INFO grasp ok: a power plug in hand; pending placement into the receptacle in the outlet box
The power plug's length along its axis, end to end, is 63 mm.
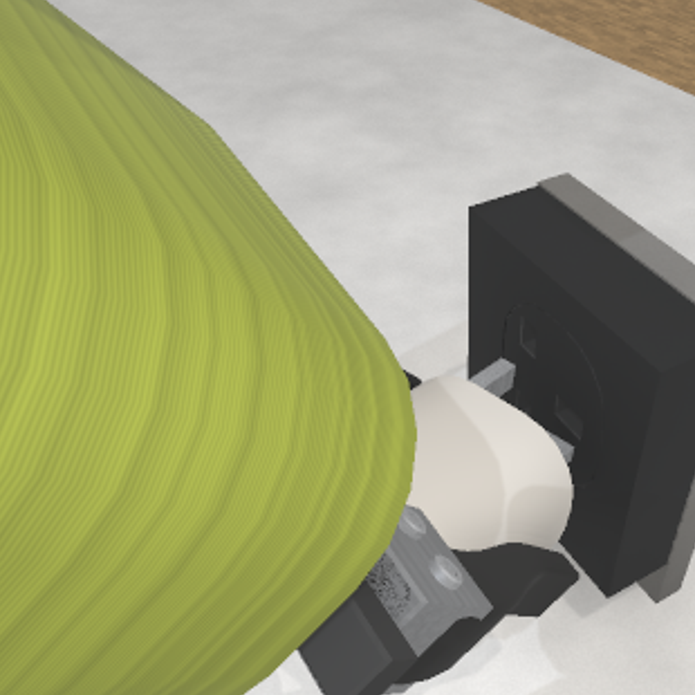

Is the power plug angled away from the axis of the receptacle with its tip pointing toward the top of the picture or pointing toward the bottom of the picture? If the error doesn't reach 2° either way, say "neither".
up
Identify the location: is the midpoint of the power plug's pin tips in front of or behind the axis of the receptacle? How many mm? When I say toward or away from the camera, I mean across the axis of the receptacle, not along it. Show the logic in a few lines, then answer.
Tip at (533, 428), receptacle at (548, 397)
Gap along the axis ≈ 3.8 mm
Pushed straight in, it lands at (546, 422)
Its miss has a component of 11.6 px away from the viewer
Scale that way ≈ 2.0 px/mm
Offset = 11.6 / 2.0 = 5.8 mm
Answer: 5.8 mm behind
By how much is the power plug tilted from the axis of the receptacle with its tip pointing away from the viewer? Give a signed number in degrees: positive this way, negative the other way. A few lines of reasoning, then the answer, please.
If it were straight, the power plug would be seen about 64° from end-on
It's seen about 47° from end-on
Its back end leans 64 - 47 = 17° toward the viewer, so its tip points away from the viewer
Answer: +17
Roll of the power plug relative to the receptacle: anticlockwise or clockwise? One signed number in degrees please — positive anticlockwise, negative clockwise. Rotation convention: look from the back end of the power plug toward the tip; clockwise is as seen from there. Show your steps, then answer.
Across its tip, its midline runs from (494, 404) to (574, 452)
Matched to the receptacle, that would run from (494, 405) to (574, 452)
So it's rolled about 1° clockwise
Answer: -1
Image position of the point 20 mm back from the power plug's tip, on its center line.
(480, 470)
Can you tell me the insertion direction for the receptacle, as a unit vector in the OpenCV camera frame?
[0.83, -0.38, 0.40]
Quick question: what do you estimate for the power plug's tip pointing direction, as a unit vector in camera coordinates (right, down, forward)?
[0.60, -0.47, 0.65]
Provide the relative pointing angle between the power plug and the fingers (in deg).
44
